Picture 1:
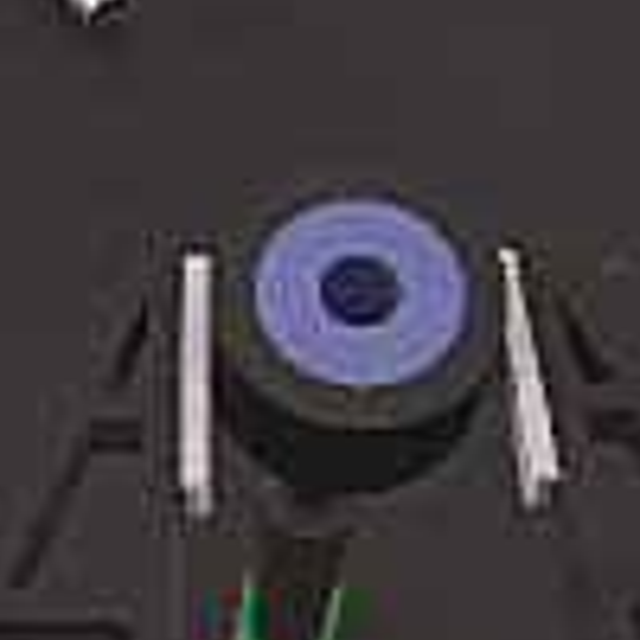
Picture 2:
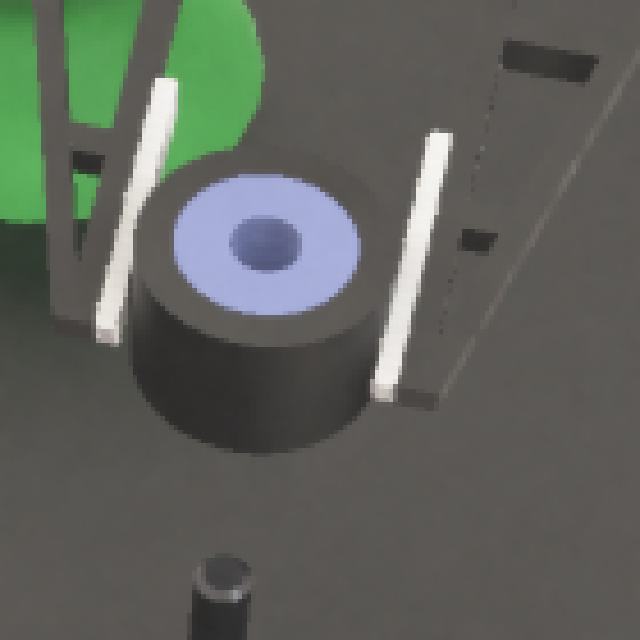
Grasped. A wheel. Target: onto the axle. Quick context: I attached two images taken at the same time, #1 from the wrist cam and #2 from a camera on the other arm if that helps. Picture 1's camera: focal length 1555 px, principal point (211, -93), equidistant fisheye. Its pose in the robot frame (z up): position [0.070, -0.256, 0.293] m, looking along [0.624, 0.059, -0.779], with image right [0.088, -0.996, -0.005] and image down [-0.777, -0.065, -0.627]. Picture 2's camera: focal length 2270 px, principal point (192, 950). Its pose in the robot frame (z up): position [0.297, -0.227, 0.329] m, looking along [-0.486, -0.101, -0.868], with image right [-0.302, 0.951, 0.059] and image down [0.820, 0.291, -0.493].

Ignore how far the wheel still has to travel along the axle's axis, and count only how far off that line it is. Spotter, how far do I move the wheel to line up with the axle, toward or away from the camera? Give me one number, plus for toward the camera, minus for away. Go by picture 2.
+6.3 mm

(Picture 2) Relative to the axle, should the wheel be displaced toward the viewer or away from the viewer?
Toward the viewer

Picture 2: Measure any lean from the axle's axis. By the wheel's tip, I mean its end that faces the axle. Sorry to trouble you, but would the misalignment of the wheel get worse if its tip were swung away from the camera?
Yes

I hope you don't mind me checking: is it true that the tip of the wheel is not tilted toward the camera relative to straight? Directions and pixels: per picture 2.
Yes
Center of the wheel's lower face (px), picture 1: (345, 371)
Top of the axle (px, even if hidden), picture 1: (325, 409)
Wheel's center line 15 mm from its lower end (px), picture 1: (358, 300)
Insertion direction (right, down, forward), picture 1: [0.00, 0.63, 0.78]
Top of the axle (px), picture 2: (224, 573)
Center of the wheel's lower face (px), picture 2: (255, 359)
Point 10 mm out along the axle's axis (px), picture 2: (230, 516)
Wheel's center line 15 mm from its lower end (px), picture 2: (264, 257)
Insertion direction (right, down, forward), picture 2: [-0.06, 0.49, 0.87]
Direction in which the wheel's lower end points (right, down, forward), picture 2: [-0.04, 0.45, 0.89]
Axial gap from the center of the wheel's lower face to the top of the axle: 28.0 mm
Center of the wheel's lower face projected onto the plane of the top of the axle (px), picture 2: (235, 532)
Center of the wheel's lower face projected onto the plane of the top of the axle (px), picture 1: (328, 461)

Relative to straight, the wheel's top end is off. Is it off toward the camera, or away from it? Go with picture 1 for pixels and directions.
away

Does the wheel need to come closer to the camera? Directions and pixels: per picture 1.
No.

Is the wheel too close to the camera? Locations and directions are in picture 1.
Yes.
